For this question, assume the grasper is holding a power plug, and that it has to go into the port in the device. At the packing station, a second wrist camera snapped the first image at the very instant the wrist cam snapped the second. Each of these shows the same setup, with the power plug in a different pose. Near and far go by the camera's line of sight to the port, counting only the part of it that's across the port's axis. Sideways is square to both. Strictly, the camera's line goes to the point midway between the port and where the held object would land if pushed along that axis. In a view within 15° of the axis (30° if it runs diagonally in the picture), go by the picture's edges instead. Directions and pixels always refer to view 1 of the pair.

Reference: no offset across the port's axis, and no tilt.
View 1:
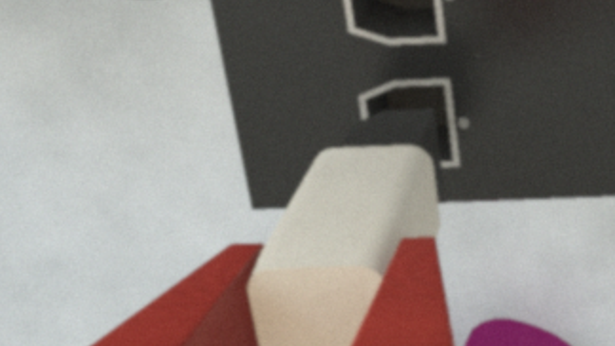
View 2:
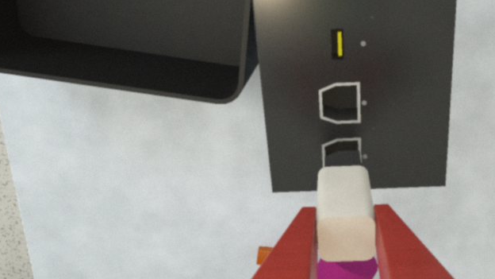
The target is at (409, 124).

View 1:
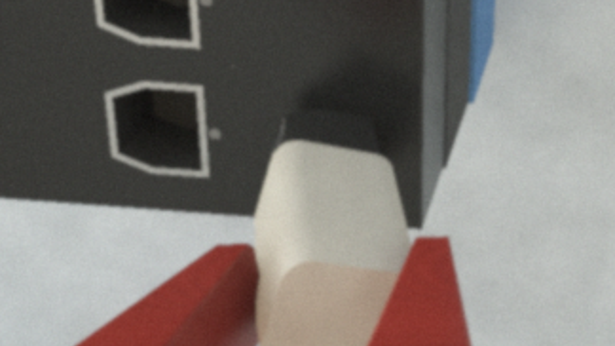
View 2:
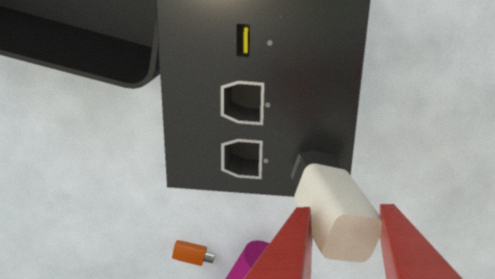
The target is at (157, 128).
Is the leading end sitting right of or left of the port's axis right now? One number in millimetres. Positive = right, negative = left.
24.0

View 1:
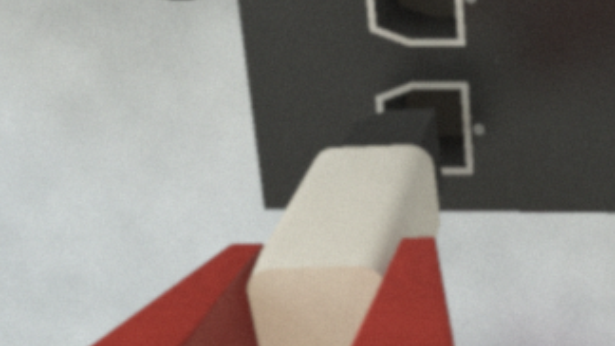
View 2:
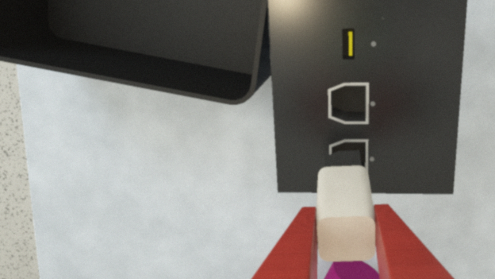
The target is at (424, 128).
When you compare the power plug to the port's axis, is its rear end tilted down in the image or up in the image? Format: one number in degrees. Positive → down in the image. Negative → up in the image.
5
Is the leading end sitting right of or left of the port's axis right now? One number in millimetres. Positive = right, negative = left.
-2.5
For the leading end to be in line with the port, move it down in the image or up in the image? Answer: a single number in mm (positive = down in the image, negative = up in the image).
-0.3

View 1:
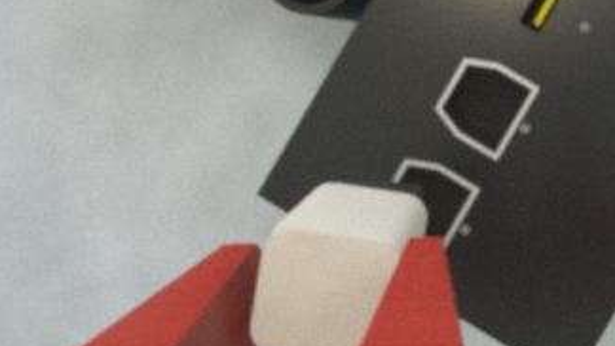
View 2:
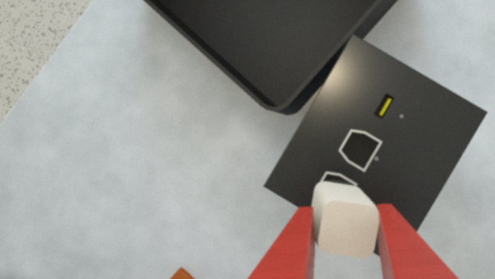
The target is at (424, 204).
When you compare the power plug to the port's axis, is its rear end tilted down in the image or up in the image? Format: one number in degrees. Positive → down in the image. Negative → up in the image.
3
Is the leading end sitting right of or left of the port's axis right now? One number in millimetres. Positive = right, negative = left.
-0.4
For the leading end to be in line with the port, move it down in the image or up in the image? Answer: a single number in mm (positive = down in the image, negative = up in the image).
2.0
